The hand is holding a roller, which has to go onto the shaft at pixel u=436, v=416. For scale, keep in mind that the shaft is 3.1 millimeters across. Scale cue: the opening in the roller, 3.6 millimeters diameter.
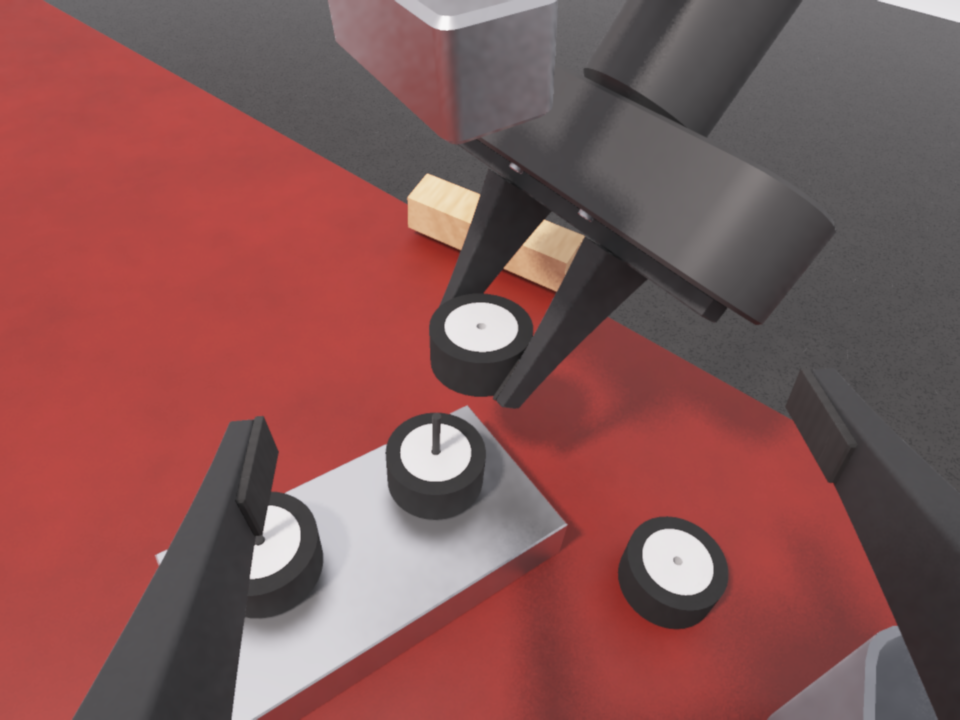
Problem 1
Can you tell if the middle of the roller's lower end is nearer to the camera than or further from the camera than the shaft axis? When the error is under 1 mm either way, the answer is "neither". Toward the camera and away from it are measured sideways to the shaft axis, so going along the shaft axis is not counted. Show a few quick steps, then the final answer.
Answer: Lower end at [480, 361], shaft at [436, 416]
Gap along the axis ≈ 0.9 mm
Pushed straight on, it lands at [479, 363]
Its miss has a component of 55.1 px further from the camera
Scale that way ≈ 2.14 px/mm
Offset = 55.1 / 2.14 = 25.7 mm
So: Further

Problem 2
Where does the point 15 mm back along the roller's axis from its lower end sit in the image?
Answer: [481, 331]

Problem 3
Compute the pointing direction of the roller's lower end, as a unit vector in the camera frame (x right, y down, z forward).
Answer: [-0.03, 0.71, 0.70]

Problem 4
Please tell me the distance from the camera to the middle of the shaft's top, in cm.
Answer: 22.0 cm

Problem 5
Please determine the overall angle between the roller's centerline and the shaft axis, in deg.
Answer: 3 deg
